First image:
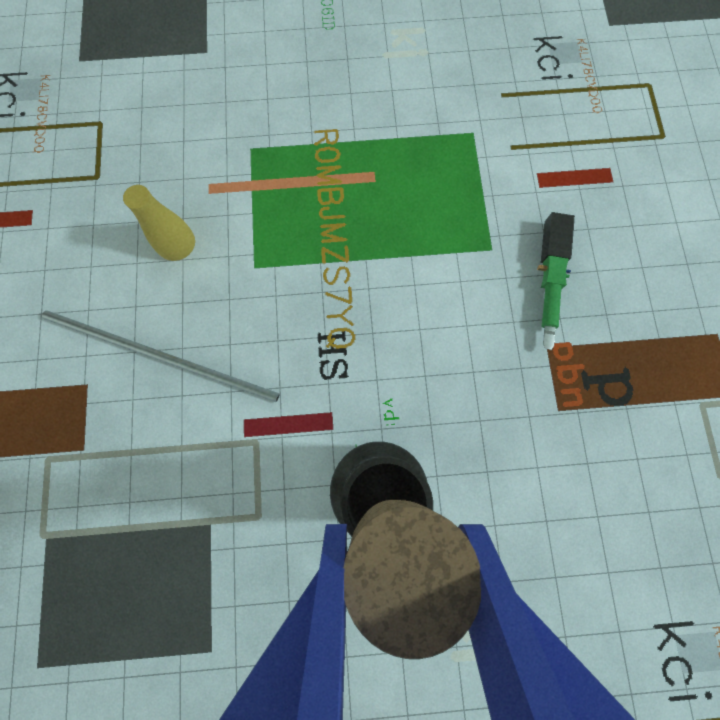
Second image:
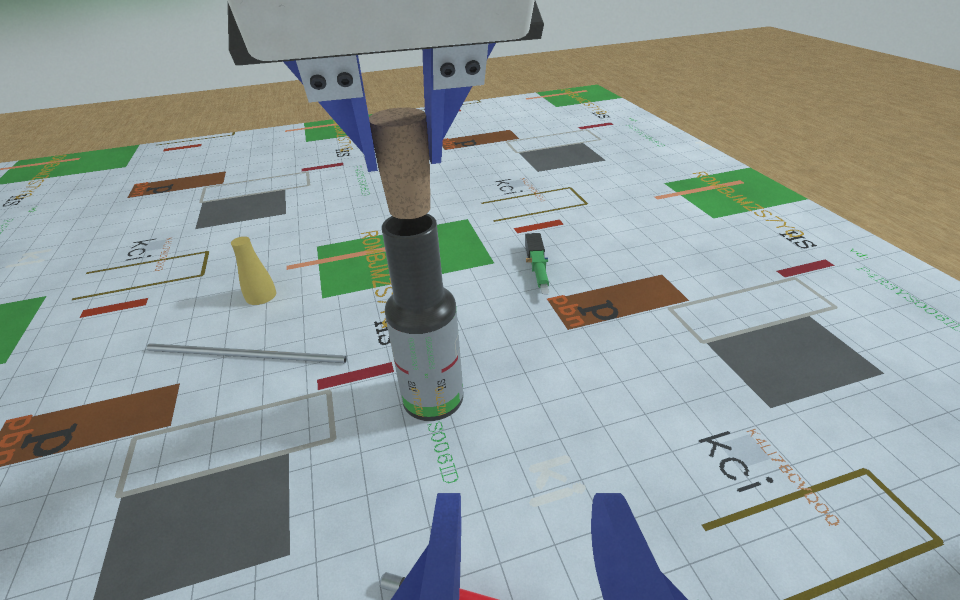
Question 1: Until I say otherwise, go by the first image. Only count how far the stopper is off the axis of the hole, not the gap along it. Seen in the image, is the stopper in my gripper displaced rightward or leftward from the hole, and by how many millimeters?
Rightward, 1.0 mm
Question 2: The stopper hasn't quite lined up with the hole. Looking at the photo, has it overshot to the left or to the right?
It has overshot to the right.
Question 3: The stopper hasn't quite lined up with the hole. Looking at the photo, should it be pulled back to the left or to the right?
It should be pulled back to the left.
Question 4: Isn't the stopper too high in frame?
No
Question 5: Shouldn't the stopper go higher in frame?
Yes
